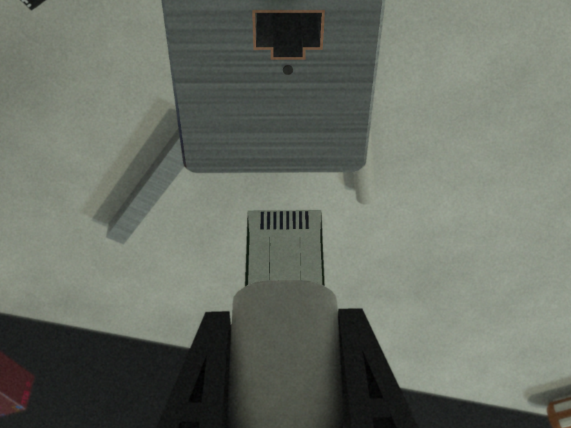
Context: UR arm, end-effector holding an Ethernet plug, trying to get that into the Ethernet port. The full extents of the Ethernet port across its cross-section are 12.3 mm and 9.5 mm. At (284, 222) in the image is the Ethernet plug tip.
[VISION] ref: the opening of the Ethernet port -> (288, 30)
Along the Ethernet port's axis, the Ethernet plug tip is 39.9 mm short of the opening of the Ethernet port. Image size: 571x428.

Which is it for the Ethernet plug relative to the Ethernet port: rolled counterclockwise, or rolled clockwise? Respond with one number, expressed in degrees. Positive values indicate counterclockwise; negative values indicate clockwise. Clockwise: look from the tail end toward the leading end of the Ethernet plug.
1
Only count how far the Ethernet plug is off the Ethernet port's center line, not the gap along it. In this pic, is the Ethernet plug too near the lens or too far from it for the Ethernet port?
Too far
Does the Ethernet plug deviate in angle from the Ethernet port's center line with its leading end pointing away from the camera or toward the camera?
Toward
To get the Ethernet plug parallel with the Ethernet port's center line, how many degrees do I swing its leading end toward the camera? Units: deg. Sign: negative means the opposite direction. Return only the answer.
-6
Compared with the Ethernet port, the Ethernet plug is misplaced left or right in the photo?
Left
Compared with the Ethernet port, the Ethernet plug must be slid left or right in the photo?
Right
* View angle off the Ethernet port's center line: 31°
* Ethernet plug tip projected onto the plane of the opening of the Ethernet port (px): (281, 78)
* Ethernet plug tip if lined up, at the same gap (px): (293, 172)
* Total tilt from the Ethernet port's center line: 6°
